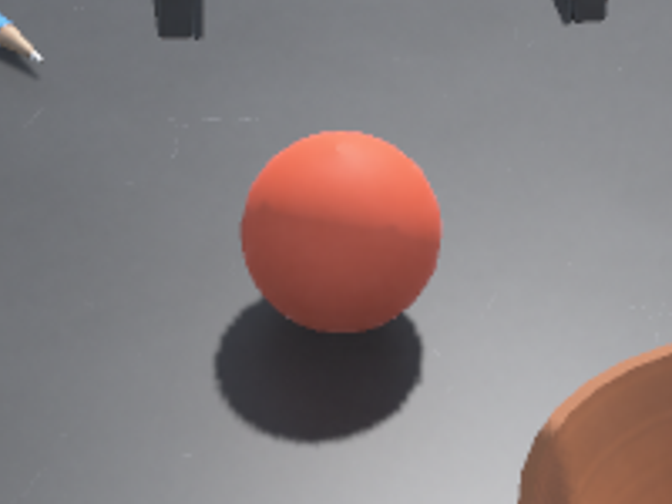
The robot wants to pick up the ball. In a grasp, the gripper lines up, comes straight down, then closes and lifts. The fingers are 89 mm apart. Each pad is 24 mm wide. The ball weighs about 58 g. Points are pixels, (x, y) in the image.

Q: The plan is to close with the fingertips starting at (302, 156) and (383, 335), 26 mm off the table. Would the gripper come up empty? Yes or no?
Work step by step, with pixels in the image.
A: Way in: clear.
The fingers overlap it by 31 mm from their tips.
Width at the pads: 56 mm
Once gripped, the pads press on it head-on.
Weight: about 58 g
Center of mass: (340, 232), 1 mm horizontally from the middle of where it's gripped
The pads can hold that.
Answer: No
